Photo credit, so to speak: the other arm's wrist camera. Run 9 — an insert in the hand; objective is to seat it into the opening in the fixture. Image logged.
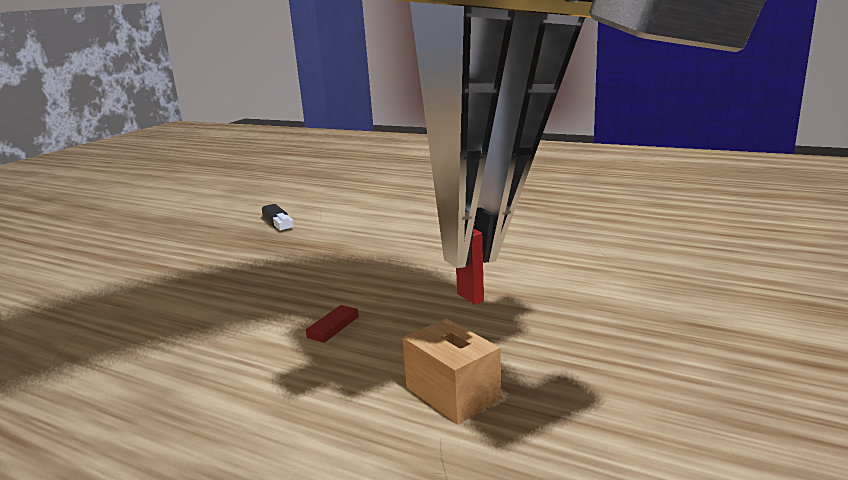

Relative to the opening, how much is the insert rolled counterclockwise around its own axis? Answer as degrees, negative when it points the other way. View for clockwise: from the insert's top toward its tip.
-5
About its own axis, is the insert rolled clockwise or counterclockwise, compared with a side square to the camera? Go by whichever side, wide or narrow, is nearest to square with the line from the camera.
Counterclockwise
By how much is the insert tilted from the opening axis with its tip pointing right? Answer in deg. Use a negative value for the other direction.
0
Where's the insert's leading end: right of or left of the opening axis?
Right
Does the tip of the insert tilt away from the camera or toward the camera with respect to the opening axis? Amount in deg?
2° away
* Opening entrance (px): [456, 339]
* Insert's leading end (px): [470, 298]
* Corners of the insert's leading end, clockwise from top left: [458, 294], [466, 291], [483, 301], [474, 304]
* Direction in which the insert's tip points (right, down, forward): [0.06, 0.91, 0.40]
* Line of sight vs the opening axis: 60°
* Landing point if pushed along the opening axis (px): [472, 339]
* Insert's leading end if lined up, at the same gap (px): [454, 298]
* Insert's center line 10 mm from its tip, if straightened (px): [469, 276]
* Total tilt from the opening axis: 2°
